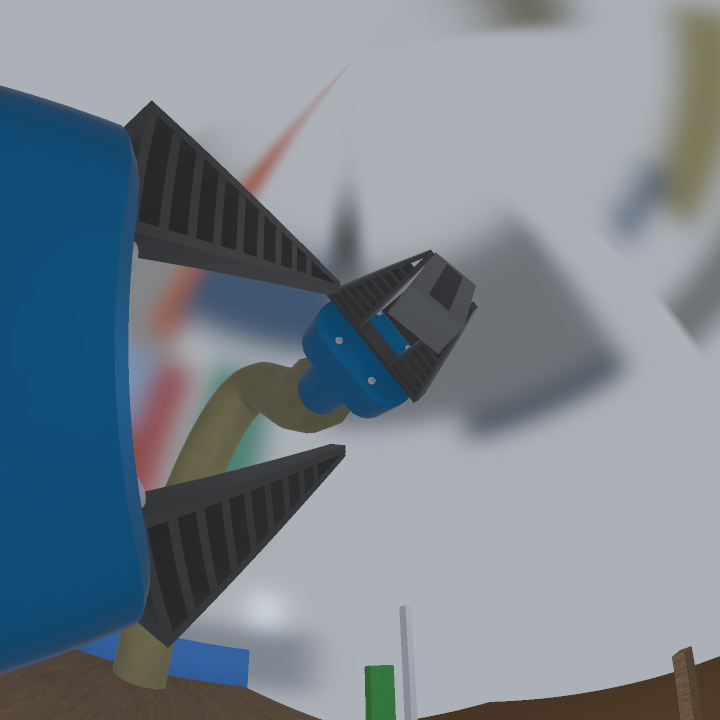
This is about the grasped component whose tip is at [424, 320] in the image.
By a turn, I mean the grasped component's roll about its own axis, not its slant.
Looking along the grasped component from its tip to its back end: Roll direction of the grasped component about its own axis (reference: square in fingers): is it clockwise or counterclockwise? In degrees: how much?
9 degrees counterclockwise
